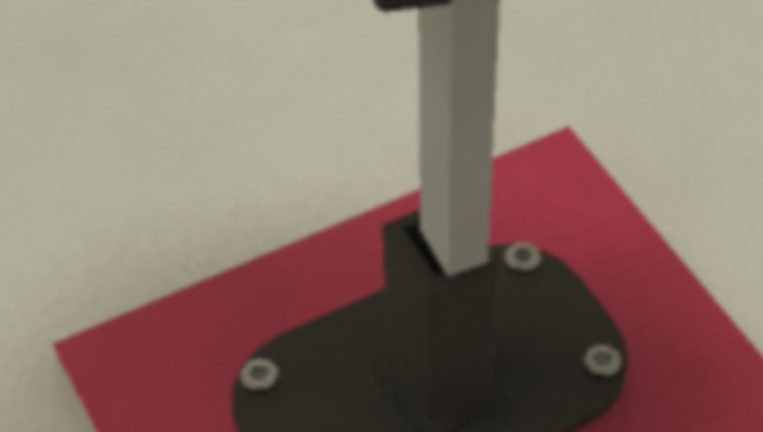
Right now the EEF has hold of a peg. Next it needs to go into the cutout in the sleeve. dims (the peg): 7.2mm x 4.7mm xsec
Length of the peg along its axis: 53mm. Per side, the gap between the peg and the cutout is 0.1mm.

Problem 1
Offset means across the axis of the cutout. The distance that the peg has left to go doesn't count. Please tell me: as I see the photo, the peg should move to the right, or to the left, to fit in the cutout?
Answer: To the left
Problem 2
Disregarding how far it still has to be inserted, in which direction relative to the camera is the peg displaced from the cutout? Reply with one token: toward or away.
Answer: toward
